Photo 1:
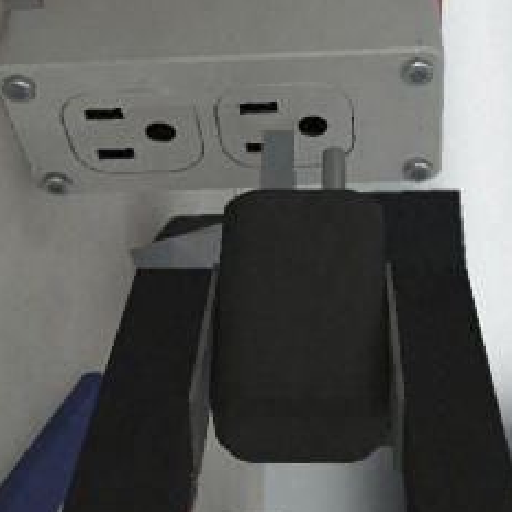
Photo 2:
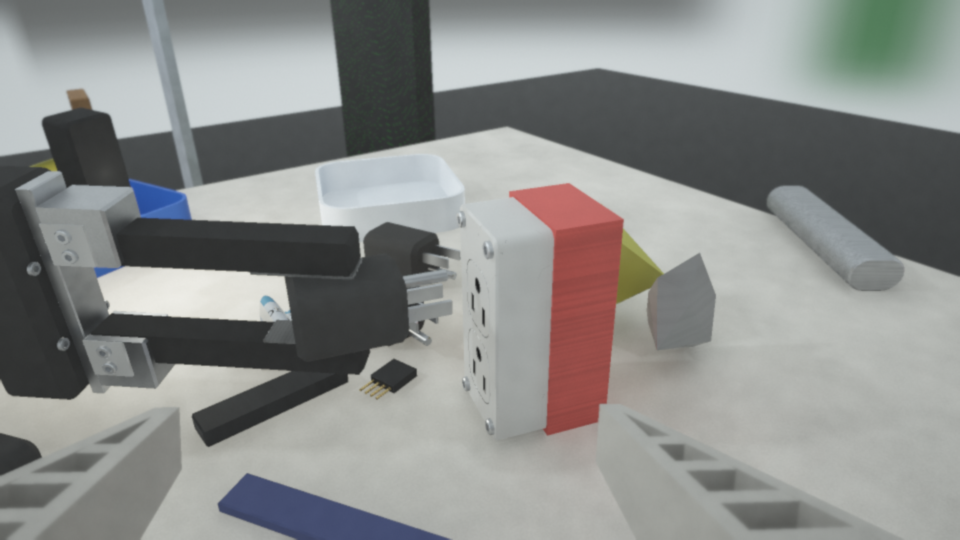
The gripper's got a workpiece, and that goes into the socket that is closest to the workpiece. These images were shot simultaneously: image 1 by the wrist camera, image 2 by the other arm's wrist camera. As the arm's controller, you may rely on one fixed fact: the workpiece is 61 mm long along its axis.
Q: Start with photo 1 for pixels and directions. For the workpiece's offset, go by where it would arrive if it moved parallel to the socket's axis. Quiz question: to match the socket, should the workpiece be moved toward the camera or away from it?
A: Away from it
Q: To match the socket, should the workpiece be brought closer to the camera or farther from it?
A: Farther
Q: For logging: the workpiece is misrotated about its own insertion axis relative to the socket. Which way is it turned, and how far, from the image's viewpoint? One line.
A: clockwise 3 degrees
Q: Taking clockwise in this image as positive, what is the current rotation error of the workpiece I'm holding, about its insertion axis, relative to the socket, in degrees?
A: +3°
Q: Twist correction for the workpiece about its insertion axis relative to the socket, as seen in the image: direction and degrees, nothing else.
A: counterclockwise 3°
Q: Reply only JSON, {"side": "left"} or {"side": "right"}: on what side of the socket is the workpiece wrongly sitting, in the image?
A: {"side": "right"}
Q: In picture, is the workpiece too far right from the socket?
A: Yes
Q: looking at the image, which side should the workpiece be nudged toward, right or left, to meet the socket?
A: left
